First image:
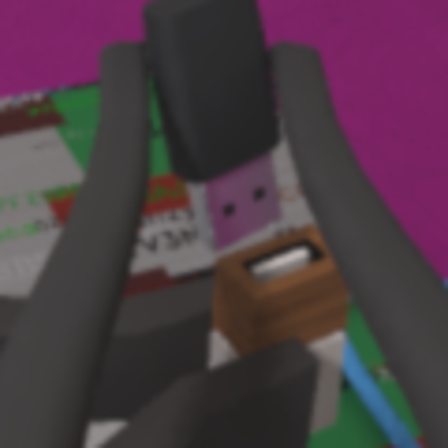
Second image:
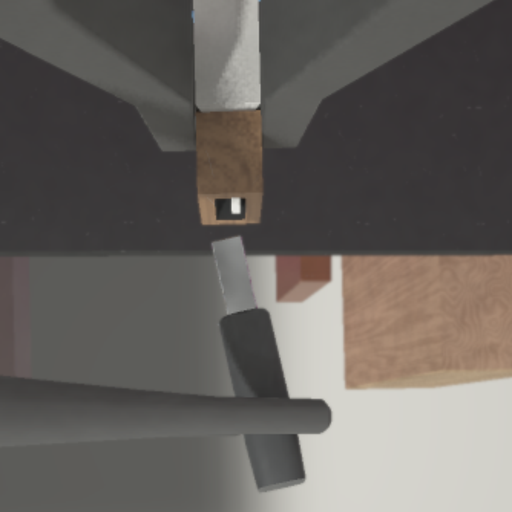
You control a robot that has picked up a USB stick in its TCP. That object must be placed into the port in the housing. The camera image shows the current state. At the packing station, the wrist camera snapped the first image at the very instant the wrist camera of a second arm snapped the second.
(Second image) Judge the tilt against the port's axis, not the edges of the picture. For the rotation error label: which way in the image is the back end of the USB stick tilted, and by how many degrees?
Right, 11°
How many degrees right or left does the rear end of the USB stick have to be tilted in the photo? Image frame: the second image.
11° left.
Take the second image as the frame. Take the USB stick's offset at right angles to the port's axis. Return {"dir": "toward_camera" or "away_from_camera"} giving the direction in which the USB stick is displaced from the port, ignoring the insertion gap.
{"dir": "toward_camera"}
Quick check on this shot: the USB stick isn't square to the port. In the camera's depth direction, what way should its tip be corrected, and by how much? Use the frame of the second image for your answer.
Toward the camera, 7°
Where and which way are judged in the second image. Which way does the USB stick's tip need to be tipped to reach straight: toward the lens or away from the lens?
Toward the lens, by 7°.
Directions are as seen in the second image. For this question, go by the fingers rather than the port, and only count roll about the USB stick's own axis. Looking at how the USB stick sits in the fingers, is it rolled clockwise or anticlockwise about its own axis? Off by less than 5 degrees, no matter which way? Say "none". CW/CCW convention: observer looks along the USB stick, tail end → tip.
anticlockwise
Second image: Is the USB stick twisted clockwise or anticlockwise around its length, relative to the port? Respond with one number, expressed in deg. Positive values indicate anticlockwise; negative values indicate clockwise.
2
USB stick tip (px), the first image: (241, 230)
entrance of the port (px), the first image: (284, 260)
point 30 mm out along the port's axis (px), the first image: (298, 88)
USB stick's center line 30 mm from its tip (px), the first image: (205, 41)
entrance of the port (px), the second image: (230, 209)
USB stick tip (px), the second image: (228, 251)
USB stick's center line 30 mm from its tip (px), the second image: (270, 438)
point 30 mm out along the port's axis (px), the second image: (234, 388)
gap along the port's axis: 9.1 mm
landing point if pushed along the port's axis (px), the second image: (226, 193)
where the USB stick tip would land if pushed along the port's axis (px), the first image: (237, 280)
